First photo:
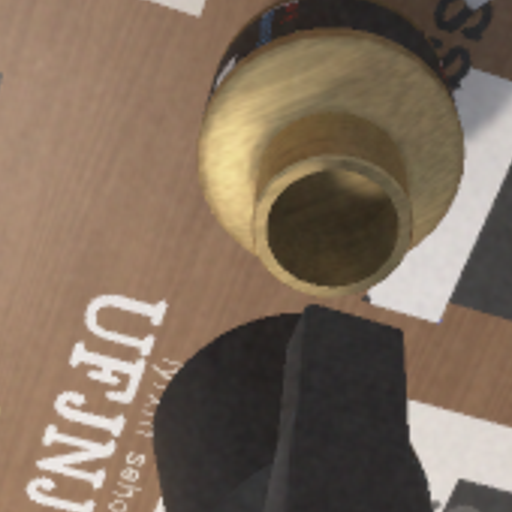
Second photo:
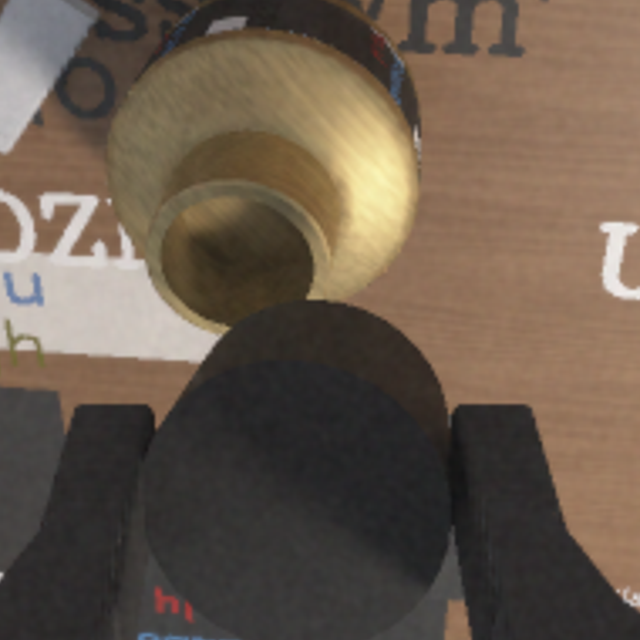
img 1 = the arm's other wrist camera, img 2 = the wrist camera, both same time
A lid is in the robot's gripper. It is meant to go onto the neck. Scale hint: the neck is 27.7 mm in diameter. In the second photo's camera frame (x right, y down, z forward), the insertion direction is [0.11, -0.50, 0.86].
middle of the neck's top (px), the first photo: (332, 229)
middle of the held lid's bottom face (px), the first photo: (265, 404)
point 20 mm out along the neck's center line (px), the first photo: (334, 307)
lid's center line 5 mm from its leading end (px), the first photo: (274, 432)
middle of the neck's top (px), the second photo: (236, 265)
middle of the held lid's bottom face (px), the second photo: (317, 424)
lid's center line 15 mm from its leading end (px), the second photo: (301, 479)
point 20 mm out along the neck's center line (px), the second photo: (211, 351)
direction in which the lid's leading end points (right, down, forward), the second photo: [0.13, -0.19, 0.97]
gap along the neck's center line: 25.9 mm
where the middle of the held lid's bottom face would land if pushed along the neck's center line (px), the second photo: (334, 302)
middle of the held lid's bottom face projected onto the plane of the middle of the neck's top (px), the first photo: (274, 288)
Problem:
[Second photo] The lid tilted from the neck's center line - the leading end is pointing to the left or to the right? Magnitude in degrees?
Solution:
right, 5 degrees
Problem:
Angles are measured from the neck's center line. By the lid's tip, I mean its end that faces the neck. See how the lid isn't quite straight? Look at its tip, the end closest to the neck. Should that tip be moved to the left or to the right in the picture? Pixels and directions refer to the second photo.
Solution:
Left
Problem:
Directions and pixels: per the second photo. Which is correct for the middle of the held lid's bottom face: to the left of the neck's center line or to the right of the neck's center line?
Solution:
right
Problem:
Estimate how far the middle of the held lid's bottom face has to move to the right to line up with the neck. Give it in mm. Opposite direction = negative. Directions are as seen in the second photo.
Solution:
-15.0
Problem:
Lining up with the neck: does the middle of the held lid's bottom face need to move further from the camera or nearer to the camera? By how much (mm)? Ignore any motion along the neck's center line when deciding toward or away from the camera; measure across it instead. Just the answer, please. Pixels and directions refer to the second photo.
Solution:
nearer, 2.8 mm
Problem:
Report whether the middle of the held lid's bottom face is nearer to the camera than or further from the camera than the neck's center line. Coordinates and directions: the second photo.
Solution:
further
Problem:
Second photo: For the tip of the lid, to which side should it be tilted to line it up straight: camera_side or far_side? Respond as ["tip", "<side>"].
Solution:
["tip", "camera_side"]
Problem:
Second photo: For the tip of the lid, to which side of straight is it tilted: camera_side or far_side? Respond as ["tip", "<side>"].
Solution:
["tip", "far_side"]
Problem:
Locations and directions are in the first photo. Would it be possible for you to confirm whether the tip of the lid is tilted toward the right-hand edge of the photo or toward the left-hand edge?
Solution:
It is tilted toward the left-hand edge.
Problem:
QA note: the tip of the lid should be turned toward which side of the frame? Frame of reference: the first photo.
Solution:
Right
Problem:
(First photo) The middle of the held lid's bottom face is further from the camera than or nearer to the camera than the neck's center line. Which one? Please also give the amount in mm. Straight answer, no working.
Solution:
further, 11.9 mm
